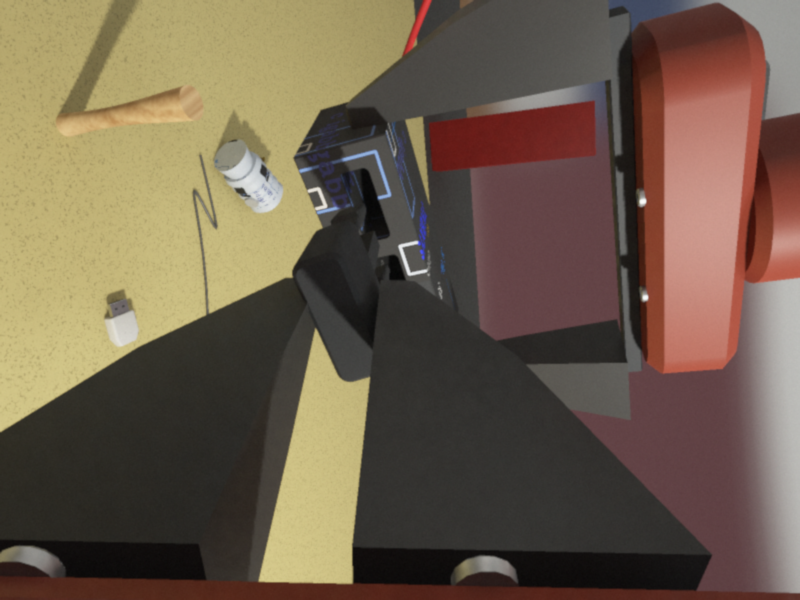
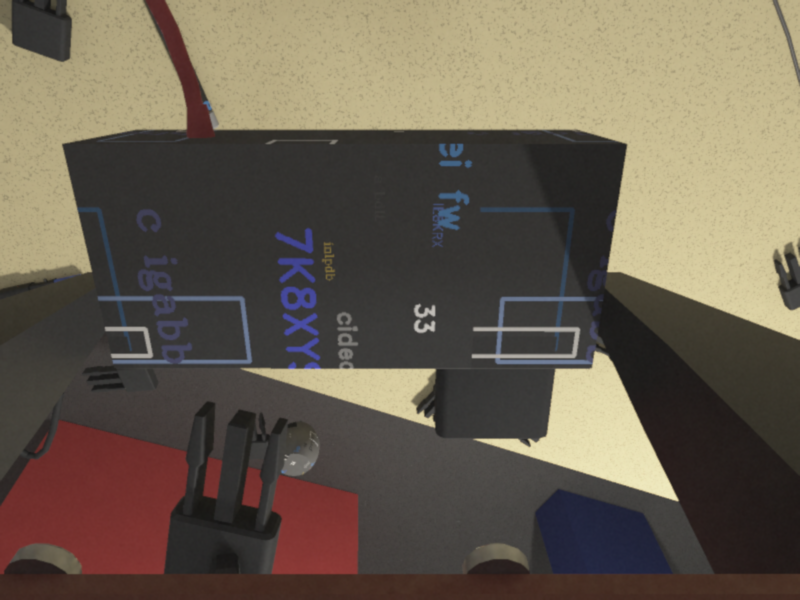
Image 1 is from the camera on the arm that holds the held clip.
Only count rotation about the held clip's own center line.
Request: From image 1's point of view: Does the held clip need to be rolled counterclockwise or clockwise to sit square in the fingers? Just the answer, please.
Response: Clockwise
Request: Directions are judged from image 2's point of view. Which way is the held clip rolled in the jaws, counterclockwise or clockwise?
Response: Clockwise
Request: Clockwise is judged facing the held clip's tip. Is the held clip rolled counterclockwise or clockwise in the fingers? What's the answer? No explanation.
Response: Clockwise
